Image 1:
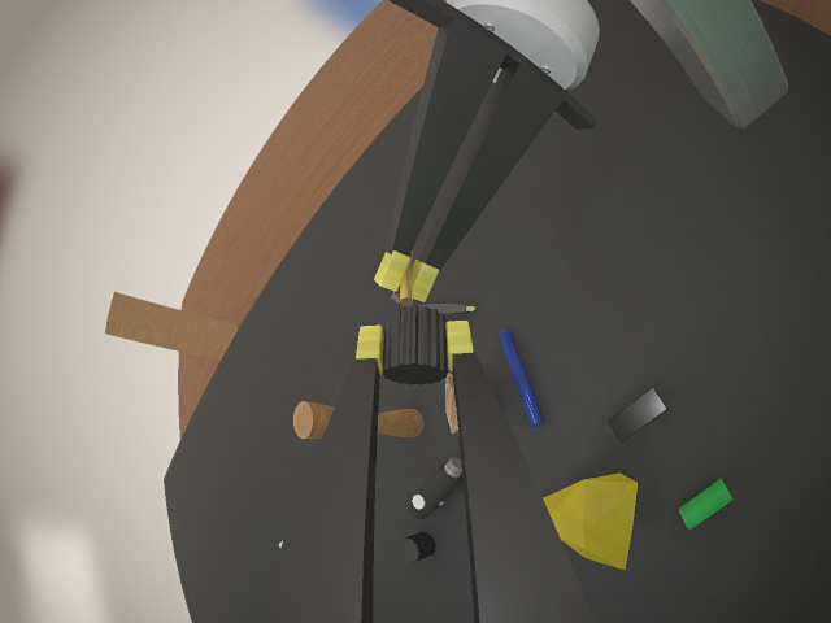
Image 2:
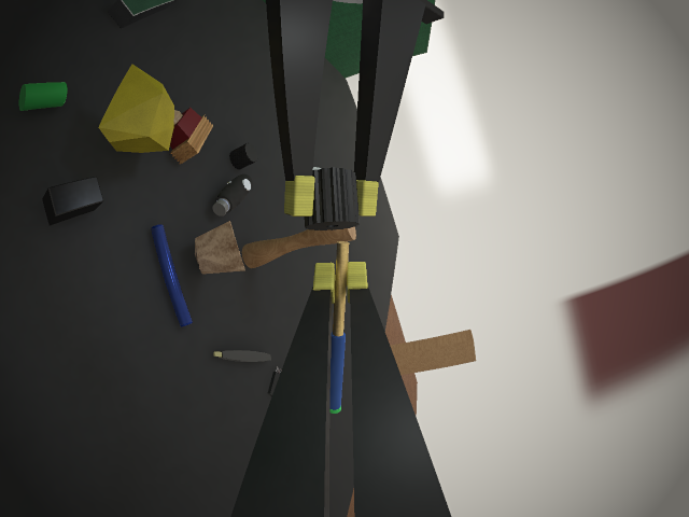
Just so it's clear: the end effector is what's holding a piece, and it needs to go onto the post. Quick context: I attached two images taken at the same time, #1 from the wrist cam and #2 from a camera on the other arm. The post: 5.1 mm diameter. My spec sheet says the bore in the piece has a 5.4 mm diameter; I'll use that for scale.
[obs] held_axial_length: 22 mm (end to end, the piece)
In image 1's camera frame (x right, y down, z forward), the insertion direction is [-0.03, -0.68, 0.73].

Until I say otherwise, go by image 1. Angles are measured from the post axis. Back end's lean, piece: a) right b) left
b

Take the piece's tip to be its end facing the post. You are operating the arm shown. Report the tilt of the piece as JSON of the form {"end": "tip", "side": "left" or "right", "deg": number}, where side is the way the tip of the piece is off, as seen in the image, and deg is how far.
{"end": "tip", "side": "right", "deg": 2}

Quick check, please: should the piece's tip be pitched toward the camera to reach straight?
No

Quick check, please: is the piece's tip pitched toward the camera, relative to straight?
Yes

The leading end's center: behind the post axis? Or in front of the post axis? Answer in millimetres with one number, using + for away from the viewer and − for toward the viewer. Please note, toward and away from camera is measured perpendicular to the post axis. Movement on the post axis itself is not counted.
3.6

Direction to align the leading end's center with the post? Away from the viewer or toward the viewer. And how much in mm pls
3.6 mm toward
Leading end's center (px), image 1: (415, 320)
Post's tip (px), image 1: (406, 302)
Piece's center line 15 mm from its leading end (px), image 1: (415, 356)
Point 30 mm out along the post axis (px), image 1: (406, 362)
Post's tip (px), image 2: (343, 242)
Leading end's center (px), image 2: (332, 226)
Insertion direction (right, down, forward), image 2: [-0.06, 0.97, 0.24]
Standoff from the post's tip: 6.5 mm
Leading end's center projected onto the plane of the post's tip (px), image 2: (331, 241)
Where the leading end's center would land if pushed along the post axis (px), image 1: (415, 309)
